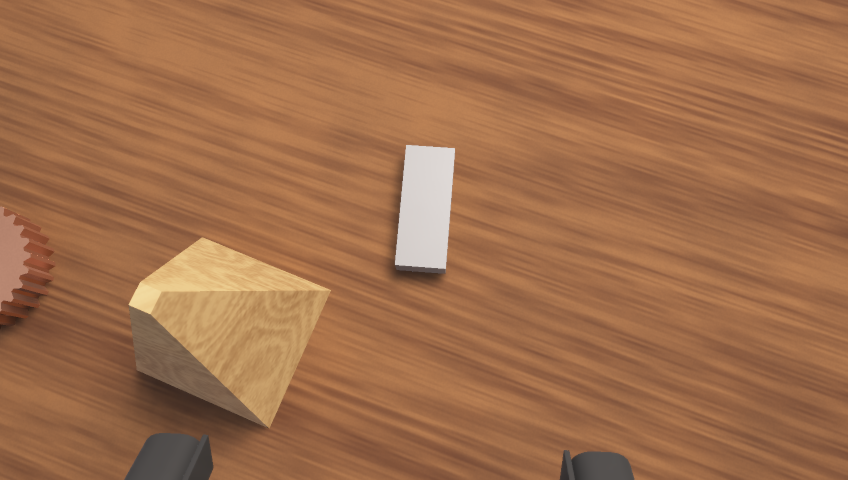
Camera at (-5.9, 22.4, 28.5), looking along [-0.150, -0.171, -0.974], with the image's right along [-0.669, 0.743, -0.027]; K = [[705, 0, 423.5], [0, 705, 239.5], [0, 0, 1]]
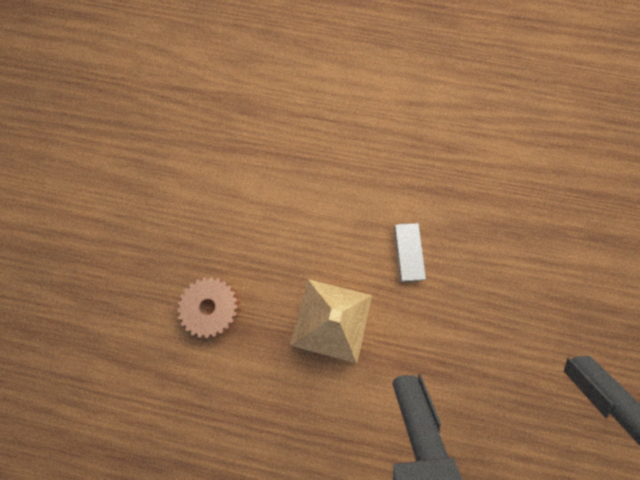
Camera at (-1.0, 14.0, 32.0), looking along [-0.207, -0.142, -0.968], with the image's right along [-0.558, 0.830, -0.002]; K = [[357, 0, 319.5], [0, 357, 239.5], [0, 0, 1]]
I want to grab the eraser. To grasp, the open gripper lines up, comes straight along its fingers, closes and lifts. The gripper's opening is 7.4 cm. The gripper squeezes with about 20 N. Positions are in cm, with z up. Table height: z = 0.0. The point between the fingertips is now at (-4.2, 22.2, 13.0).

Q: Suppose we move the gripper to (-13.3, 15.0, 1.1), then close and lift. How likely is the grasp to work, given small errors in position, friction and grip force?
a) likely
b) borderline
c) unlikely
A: b
